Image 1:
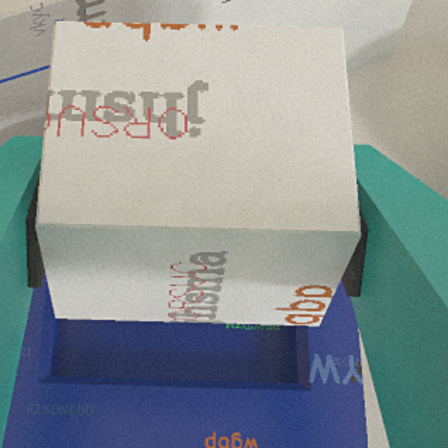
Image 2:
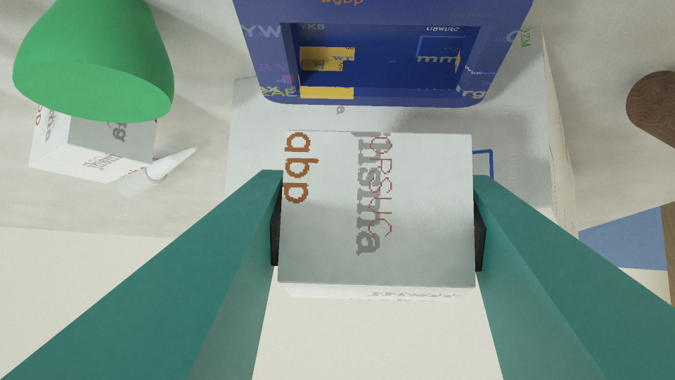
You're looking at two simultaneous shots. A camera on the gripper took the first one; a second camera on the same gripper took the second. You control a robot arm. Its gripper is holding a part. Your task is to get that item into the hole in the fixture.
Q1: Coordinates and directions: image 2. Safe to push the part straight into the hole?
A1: Yes. It's lined up and straight, so push it straight in.
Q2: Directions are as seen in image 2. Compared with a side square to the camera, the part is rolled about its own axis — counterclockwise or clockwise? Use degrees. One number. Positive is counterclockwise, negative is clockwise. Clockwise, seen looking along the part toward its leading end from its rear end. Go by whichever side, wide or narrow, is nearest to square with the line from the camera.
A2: -2
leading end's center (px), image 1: (187, 228)
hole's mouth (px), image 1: (175, 281)
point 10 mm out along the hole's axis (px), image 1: (177, 261)
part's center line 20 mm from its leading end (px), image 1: (192, 172)
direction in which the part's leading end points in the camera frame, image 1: [0.01, 0.49, 0.87]
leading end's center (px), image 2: (375, 154)
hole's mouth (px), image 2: (381, 65)
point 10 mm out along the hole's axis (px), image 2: (380, 99)
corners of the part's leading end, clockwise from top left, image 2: (285, 128), (471, 133), (448, 175), (297, 171)
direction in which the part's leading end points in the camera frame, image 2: [0.03, -0.96, 0.26]
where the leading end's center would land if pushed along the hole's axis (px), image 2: (376, 63)
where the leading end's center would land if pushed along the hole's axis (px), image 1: (182, 285)
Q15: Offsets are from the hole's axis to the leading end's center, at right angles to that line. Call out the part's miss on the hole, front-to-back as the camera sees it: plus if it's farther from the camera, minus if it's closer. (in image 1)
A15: -1 mm
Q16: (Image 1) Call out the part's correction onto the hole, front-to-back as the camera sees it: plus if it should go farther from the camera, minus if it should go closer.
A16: +1 mm
